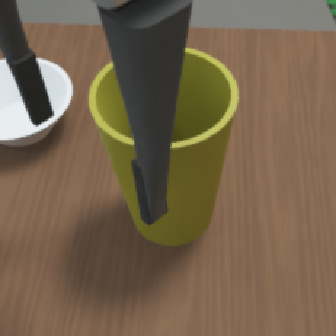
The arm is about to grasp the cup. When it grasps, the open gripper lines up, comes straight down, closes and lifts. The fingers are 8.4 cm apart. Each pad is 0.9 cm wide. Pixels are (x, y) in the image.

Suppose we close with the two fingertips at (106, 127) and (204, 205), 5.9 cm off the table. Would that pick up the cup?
Yes
